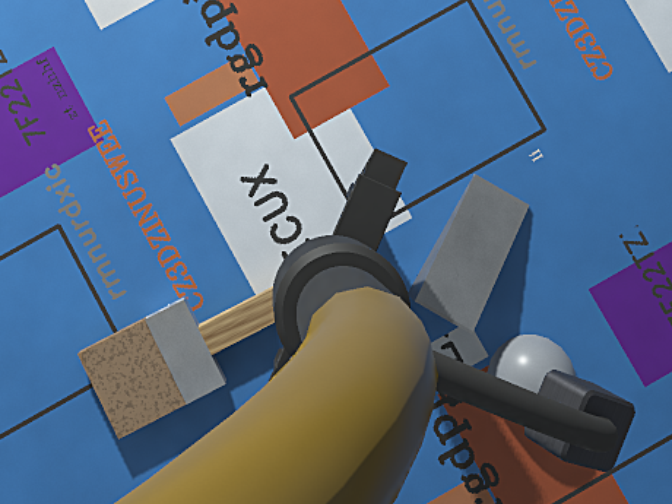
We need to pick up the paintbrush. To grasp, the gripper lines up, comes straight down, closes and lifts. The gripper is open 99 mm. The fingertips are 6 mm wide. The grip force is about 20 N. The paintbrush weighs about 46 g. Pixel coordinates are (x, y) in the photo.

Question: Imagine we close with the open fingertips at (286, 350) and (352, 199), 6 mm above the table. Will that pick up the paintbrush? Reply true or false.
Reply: false
